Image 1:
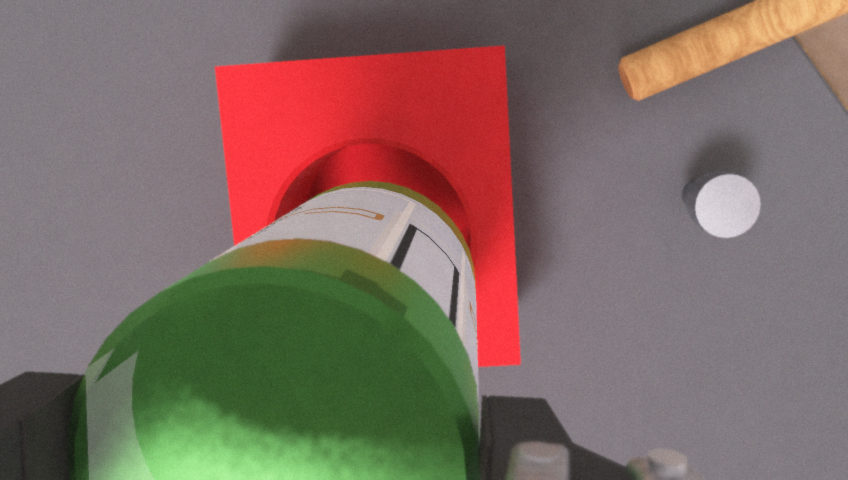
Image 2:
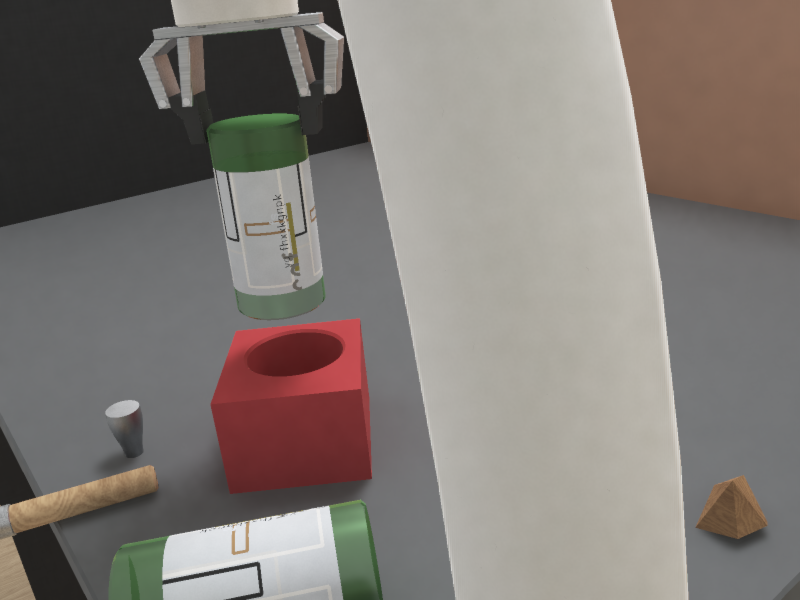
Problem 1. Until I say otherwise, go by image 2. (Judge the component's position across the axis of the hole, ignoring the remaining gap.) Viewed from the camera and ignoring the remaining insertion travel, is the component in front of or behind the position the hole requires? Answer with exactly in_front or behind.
behind

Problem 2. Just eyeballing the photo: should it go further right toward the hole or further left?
It should go further right.

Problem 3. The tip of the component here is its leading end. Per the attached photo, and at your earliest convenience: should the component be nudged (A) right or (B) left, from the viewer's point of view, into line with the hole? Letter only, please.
A
